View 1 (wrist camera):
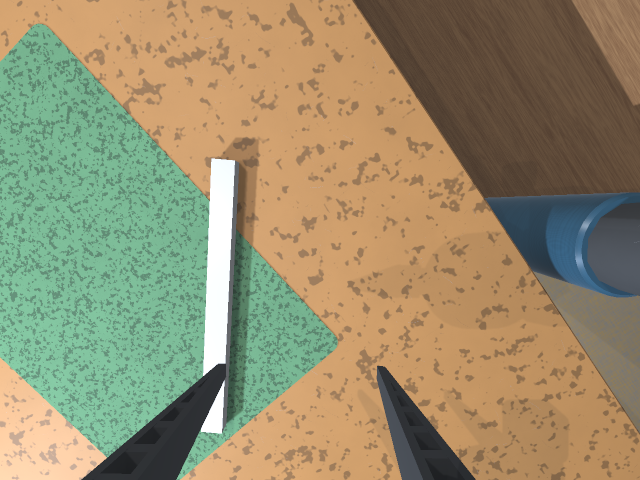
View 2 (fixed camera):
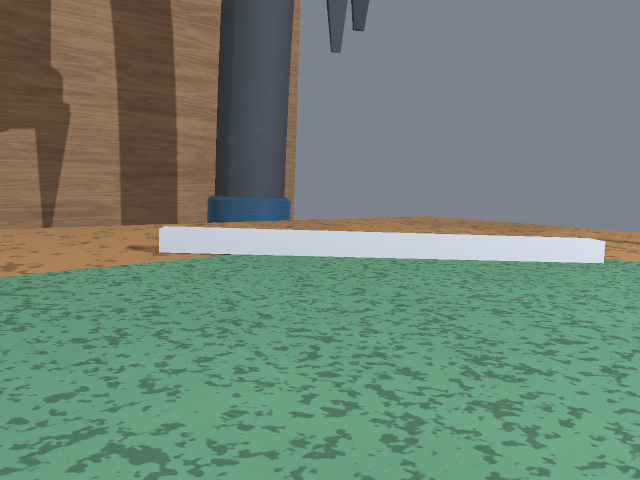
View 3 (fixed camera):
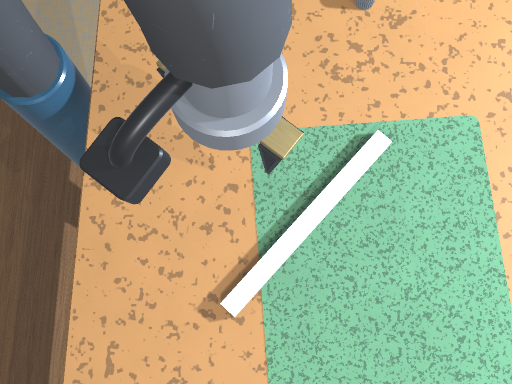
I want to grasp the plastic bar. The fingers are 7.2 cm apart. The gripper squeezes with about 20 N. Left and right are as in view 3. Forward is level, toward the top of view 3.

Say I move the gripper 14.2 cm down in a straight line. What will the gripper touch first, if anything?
The table
